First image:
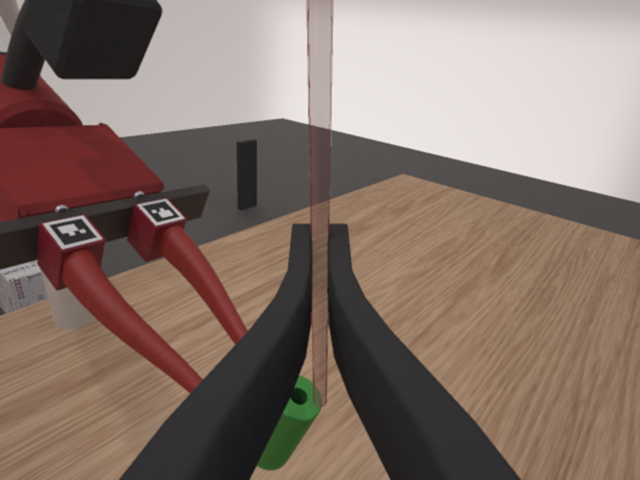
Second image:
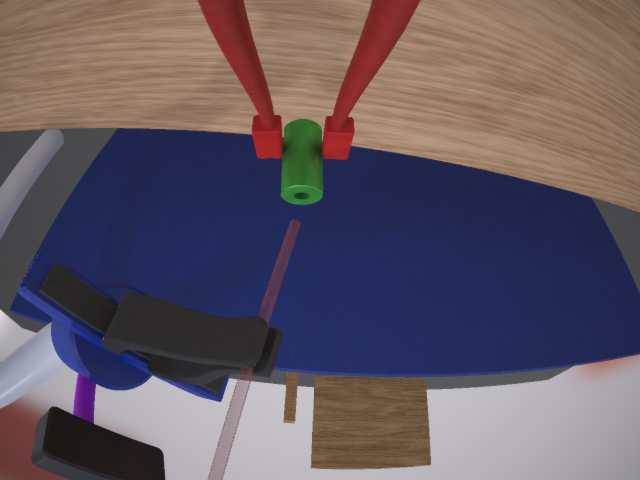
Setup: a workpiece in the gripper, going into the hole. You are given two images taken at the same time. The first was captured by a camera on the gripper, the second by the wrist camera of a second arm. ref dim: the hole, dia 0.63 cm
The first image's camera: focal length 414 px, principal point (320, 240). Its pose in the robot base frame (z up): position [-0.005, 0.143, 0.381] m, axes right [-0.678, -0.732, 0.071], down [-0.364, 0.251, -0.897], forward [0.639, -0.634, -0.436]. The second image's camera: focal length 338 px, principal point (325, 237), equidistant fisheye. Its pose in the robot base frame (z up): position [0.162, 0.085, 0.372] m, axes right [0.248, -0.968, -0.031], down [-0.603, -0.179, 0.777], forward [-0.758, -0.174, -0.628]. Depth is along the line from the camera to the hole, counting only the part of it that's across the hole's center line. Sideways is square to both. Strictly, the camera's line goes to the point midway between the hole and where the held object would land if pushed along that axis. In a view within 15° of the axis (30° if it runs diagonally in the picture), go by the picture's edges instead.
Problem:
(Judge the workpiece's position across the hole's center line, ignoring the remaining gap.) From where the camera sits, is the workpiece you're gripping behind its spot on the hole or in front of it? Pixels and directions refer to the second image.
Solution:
Behind

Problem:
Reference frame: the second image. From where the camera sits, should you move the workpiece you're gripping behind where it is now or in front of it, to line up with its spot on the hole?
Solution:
In front

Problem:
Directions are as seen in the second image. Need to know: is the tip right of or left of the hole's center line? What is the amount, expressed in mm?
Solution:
left, 2.3 mm

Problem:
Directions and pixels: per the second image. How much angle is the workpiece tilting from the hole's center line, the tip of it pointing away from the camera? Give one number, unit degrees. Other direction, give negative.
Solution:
16

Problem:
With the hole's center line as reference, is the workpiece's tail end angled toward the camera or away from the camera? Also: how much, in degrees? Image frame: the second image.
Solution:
toward, 16°

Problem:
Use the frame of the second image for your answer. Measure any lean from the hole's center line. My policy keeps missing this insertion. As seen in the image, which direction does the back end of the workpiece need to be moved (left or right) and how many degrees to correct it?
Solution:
Right, 14 degrees

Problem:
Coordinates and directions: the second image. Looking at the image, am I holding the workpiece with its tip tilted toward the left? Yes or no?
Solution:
No
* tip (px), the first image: (319, 401)
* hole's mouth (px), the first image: (298, 396)
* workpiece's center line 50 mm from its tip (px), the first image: (319, 277)
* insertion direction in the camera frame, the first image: [-0.36, 0.77, 0.53]
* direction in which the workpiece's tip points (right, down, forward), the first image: [0.00, 0.82, 0.58]
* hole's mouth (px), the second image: (301, 196)
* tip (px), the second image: (295, 222)
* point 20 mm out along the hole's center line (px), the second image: (301, 243)
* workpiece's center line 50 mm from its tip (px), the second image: (258, 335)
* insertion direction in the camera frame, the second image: [-0.02, -0.94, 0.34]
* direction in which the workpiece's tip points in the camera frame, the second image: [0.21, -0.78, 0.59]
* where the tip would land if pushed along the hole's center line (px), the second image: (295, 203)
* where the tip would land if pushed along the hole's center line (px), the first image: (310, 416)

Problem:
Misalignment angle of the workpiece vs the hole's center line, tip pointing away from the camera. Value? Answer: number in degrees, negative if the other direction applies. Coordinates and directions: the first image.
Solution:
10
